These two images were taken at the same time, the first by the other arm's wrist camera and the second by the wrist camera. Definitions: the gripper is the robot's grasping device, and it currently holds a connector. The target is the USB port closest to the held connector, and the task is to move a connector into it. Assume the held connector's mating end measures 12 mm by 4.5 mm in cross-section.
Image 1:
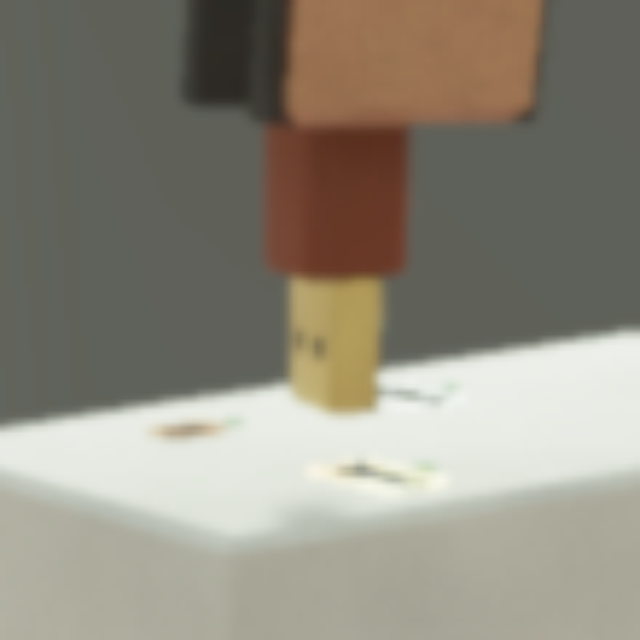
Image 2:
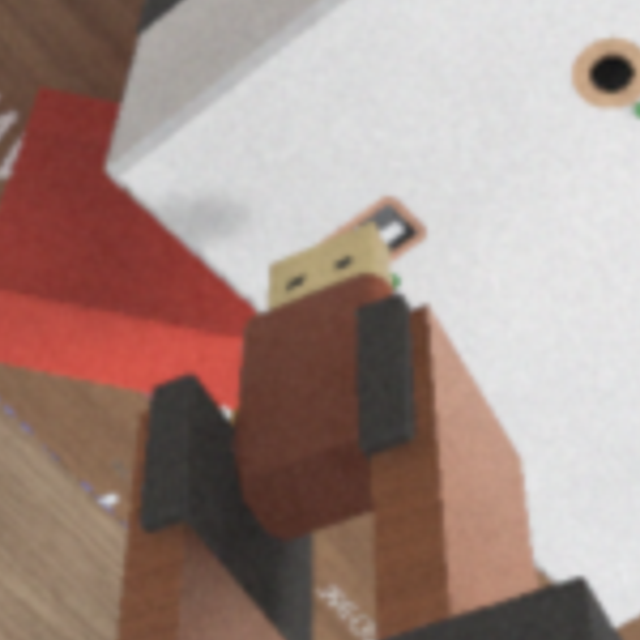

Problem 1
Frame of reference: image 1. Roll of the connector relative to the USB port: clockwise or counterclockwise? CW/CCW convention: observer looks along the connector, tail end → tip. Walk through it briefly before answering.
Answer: Across its tip, its midline runs from [309, 408] to [357, 403]
Matched to the USB port, that would run from [312, 409] to [354, 403]
So it's rolled about 15° clockwise
Final answer: Clockwise

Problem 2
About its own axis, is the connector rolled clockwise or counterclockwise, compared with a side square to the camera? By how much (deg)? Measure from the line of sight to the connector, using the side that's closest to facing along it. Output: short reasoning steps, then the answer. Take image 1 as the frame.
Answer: Across its tip, its midline runs from [309, 408] to [357, 403]
Square to the camera, that would run from [308, 407] to [358, 405]
So it's rolled about 19° counterclockwise
Final answer: 19° counterclockwise

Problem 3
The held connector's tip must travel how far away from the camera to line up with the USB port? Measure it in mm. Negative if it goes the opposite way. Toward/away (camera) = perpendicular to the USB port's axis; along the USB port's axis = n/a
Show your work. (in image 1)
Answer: Image 1: tip at [333, 406], USB port at [376, 476]
Image 2: tip at [330, 257], USB port at [360, 249]
Let g be the gap along the axis, d the offset away from image 1's camera, and s the offset to the right in image 1
s ≈ -3.9 mm
In image 1 it looks 6.4 mm out along the axis: 0.98 g + 0.19 d = 6.4
In image 2 it looks -3.1 mm across the axis (right is positive): 0.99 d + 0.14 s = -3.1
Solving: g = 7.0 mm, d = -2.6 mm
Final answer: +2.6
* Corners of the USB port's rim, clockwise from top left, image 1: [315, 471], [361, 463], [440, 482], [392, 490]
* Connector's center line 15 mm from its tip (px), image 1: [334, 236]
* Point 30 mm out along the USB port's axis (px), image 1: [379, 137]
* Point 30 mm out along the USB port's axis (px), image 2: [355, 426]
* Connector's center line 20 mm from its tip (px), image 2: [326, 377]
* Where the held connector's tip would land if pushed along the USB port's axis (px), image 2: [331, 221]
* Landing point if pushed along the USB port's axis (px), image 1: [333, 483]

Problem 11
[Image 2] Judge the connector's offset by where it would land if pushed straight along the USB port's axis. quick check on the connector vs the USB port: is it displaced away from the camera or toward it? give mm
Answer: toward the camera, 3.5 mm

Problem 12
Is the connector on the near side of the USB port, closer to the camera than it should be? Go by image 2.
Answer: Yes

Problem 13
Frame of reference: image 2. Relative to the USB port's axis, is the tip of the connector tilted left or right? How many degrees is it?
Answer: 1° left
